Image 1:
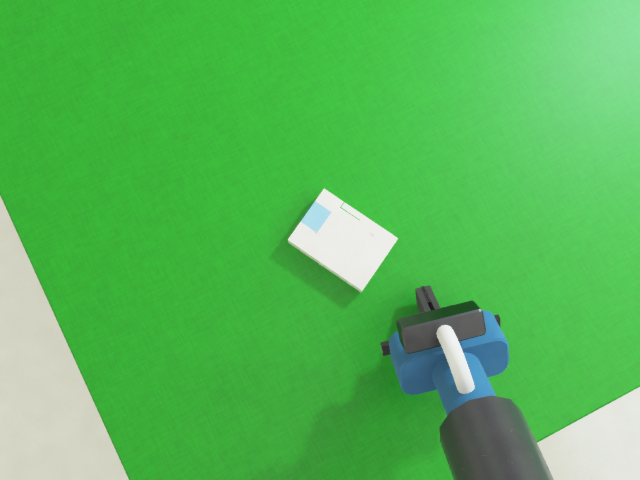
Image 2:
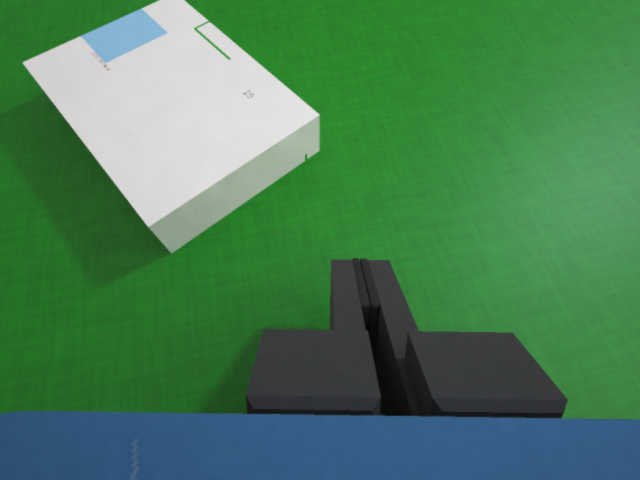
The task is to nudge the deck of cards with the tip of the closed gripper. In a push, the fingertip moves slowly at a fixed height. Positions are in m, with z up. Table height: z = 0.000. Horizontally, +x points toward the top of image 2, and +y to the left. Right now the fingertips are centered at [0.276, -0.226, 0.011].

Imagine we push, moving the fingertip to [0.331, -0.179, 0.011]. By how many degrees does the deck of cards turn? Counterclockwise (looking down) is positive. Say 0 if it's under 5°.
0

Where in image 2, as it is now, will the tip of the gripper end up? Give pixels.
[208, 137]
